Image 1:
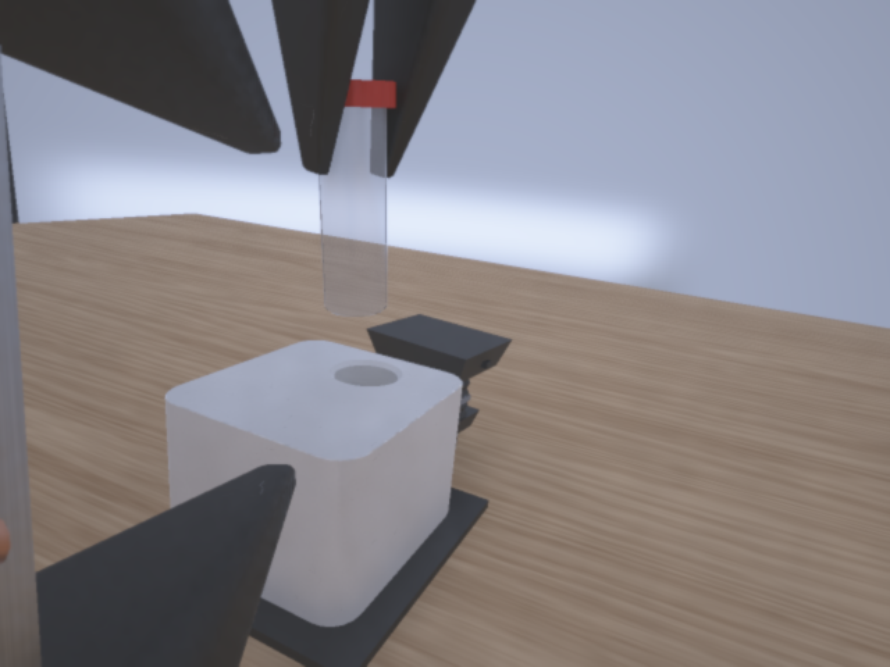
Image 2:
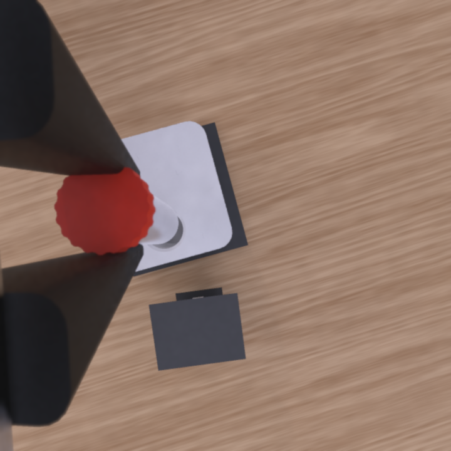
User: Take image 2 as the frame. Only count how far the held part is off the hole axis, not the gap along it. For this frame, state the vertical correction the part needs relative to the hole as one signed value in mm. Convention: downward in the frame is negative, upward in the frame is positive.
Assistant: -5.4 mm

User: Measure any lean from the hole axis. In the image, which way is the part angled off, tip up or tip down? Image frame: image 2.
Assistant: Tip down

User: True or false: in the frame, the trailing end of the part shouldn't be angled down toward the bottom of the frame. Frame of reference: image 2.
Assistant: False

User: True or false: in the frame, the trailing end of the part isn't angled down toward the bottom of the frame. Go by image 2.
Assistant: True

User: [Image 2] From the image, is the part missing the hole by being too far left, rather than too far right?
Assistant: No

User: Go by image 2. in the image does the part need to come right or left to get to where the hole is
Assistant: left

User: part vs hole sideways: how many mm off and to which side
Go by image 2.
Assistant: 1.8 mm, right
